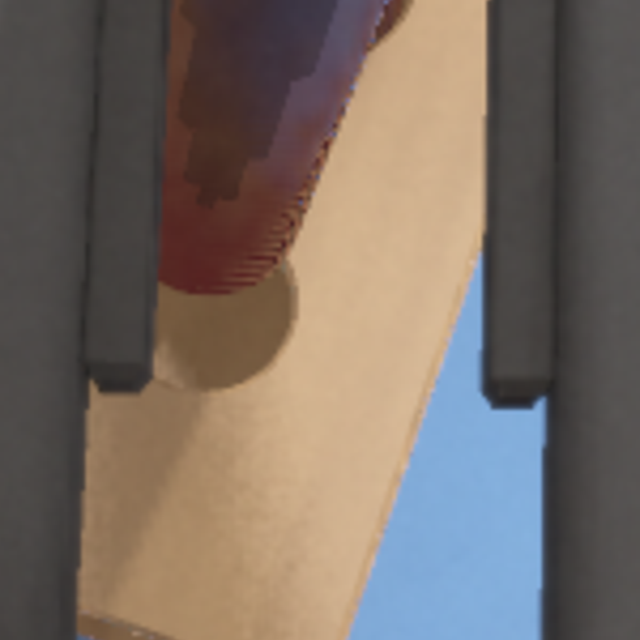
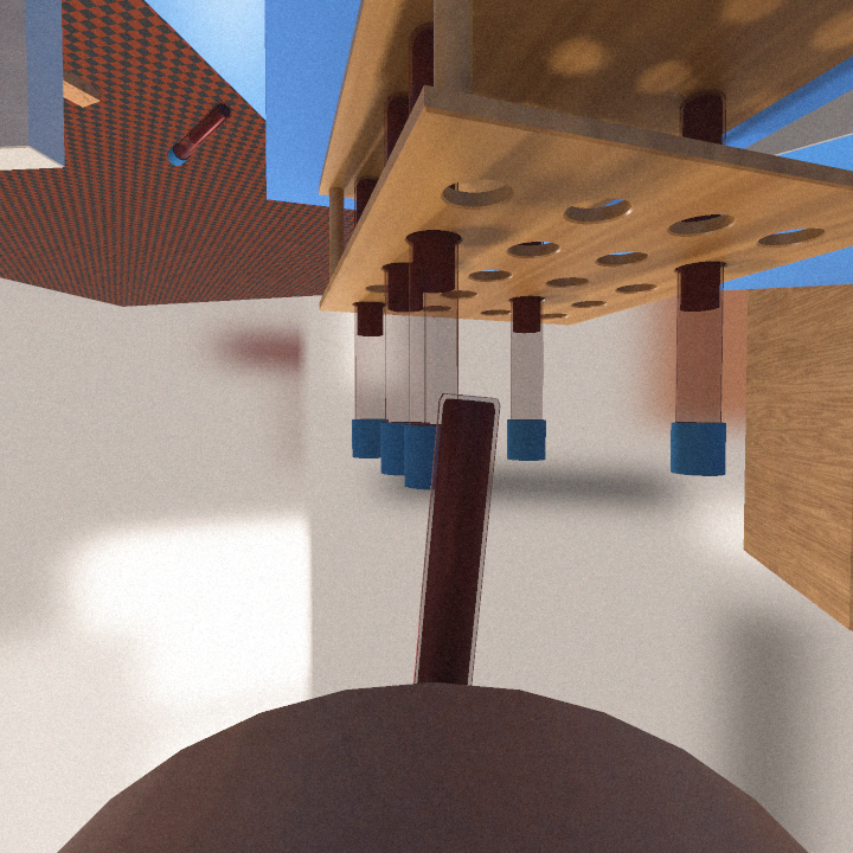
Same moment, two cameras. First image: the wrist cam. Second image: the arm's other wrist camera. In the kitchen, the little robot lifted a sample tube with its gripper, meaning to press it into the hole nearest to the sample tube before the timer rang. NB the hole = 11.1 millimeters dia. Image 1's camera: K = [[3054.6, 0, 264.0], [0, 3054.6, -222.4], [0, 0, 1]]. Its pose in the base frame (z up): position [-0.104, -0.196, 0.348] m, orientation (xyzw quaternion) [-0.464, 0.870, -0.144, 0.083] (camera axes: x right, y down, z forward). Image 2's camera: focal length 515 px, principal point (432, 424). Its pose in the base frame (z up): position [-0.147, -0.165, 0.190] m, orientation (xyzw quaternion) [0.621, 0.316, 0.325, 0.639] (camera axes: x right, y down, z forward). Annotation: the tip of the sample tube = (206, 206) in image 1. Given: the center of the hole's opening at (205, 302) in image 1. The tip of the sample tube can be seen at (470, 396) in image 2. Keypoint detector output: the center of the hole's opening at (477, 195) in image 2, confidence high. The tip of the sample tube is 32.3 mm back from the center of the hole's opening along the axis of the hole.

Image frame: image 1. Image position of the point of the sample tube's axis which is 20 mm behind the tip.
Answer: (234, 102)
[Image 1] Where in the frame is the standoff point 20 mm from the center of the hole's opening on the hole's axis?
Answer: (194, 244)
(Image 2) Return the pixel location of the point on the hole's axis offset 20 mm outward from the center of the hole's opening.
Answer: (476, 320)
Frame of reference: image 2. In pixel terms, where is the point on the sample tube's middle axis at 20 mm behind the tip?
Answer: (458, 516)
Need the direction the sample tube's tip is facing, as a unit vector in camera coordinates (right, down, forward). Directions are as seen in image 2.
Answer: [0.09, -0.99, -0.08]
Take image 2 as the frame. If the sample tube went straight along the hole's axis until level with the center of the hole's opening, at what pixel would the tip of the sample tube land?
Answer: (470, 195)
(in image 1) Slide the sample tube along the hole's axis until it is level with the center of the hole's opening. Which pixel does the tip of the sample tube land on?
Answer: (221, 306)
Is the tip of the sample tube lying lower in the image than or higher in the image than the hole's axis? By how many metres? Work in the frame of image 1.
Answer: 0.000 m
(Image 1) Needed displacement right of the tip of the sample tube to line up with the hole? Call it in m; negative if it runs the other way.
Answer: -0.001
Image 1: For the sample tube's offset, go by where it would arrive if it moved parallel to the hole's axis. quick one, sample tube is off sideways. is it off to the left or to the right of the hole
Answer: to the right
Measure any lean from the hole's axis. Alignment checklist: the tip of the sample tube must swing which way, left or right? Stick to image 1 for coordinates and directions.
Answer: right
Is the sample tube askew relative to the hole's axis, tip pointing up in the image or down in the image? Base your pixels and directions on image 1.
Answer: Down
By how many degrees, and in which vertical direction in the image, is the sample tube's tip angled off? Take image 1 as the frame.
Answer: 3° down
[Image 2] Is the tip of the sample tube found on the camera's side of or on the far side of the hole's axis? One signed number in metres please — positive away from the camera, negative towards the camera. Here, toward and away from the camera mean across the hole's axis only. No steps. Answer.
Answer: 0.000
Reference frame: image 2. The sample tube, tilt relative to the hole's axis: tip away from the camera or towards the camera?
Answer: Towards
